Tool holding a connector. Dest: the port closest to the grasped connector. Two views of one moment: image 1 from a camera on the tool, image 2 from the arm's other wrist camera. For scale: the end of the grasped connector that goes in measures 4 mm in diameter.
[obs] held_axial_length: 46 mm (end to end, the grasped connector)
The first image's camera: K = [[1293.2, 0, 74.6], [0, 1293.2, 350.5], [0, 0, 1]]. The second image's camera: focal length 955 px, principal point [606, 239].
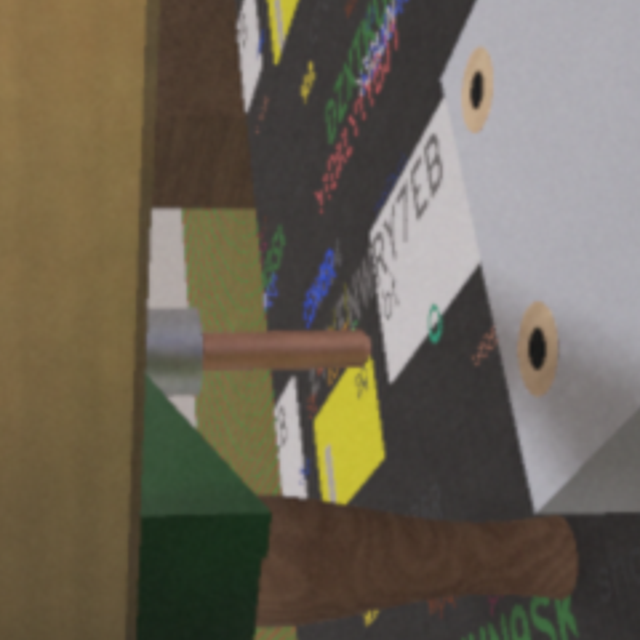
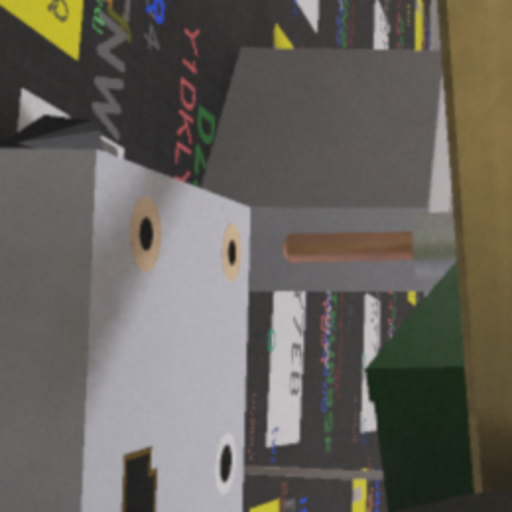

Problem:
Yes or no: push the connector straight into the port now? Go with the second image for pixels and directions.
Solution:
No. Shift the connector 1.9 mm toward the top of the picture and 1.2 mm to the far side. Then guide it straight in.
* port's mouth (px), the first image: [537, 348]
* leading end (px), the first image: [366, 348]
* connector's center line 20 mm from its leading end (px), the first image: [177, 352]
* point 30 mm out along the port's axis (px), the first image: [261, 349]
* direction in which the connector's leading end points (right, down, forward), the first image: [1.00, -0.02, 0.05]
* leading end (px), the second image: [286, 248]
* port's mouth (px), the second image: [146, 234]
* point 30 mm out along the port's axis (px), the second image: [366, 234]
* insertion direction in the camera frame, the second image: [-1.00, 0.00, -0.06]
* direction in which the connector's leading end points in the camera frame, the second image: [-1.00, 0.02, -0.05]
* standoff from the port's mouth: 19.3 mm
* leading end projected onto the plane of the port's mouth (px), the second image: [142, 248]
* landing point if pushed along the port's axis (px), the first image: [546, 348]
